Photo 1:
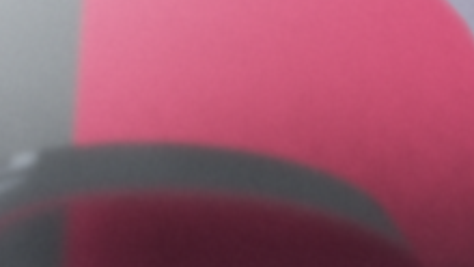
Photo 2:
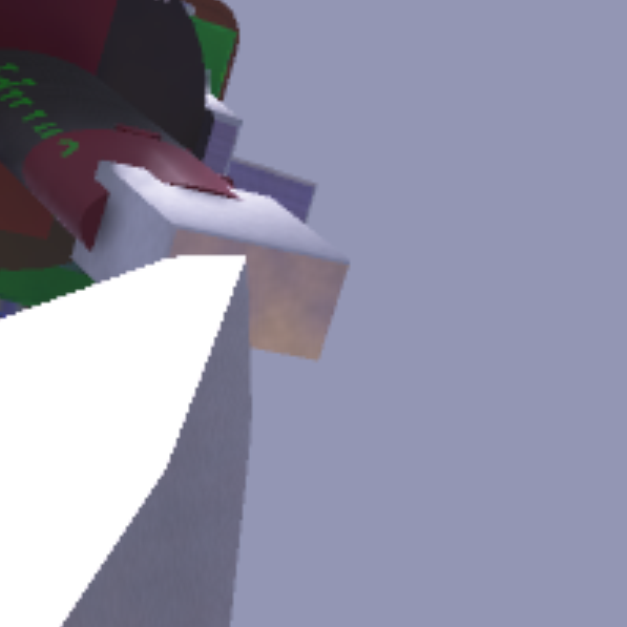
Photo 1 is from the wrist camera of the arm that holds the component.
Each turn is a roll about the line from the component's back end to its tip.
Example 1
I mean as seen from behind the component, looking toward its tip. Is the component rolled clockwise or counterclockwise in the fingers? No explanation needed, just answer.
clockwise
